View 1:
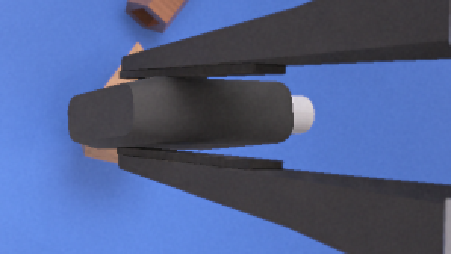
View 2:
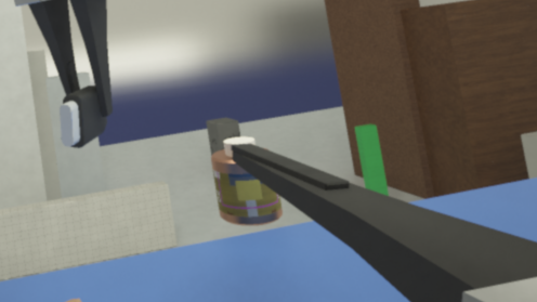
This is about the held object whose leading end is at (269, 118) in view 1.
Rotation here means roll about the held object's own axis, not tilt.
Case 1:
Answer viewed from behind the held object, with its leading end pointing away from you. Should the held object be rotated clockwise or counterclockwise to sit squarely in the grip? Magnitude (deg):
7° clockwise
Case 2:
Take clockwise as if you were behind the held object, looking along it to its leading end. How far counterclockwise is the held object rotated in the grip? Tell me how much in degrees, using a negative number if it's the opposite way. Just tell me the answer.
7
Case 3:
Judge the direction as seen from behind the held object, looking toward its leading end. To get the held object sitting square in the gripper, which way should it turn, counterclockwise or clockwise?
Clockwise
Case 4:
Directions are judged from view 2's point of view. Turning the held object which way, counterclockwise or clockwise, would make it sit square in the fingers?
Counterclockwise
